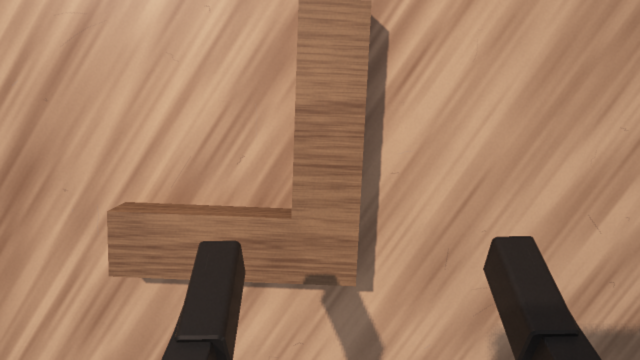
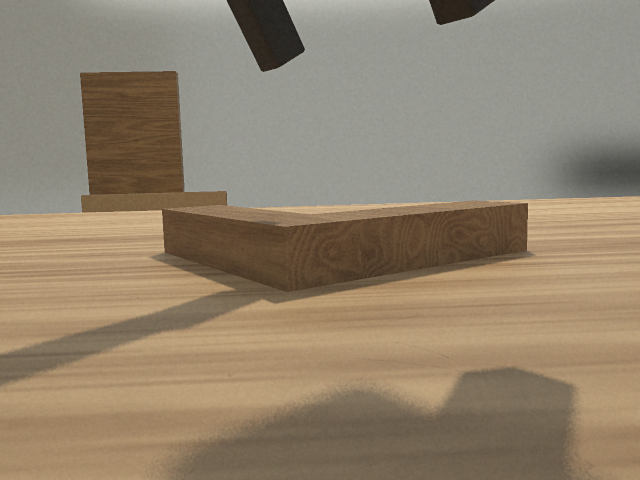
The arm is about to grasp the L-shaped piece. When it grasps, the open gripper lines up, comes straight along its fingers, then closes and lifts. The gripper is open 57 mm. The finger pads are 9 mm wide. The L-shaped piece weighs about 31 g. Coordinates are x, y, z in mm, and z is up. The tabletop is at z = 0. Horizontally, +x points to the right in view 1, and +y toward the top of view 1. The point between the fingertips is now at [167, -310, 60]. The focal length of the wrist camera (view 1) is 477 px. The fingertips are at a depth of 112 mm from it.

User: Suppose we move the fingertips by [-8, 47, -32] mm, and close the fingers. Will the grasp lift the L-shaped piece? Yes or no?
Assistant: No

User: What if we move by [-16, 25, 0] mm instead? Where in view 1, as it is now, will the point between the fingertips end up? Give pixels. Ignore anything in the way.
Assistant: [295, 151]

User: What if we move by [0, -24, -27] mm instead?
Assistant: [356, 305]

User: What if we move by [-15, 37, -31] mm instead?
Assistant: [305, 99]

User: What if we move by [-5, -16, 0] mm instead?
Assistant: [344, 321]

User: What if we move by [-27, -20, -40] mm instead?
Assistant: [268, 275]

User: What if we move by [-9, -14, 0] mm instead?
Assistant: [325, 310]
